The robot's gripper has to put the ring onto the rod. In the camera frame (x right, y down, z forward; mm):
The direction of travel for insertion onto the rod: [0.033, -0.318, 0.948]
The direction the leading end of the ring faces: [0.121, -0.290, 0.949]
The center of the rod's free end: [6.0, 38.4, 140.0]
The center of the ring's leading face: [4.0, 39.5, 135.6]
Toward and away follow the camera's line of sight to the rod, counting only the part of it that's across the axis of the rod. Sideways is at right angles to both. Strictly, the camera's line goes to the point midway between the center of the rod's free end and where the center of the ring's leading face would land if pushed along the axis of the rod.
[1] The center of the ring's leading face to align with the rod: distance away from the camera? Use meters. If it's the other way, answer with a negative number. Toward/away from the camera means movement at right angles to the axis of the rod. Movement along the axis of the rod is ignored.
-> +0.0004
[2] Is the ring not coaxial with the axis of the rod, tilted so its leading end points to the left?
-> no
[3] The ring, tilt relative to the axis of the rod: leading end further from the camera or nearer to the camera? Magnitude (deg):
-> further, 2°
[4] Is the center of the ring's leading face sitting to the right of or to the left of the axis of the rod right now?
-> left
